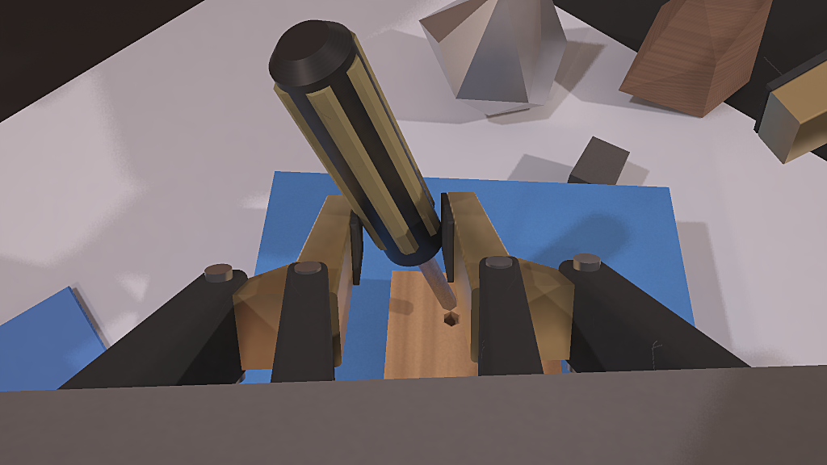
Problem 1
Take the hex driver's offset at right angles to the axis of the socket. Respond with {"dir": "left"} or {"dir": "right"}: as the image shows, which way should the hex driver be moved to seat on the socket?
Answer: {"dir": "right"}
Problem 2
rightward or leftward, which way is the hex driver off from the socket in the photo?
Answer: leftward
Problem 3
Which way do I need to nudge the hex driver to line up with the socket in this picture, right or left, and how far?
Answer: Right, 1.0 mm
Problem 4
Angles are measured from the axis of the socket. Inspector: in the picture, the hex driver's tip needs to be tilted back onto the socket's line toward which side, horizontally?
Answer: Left
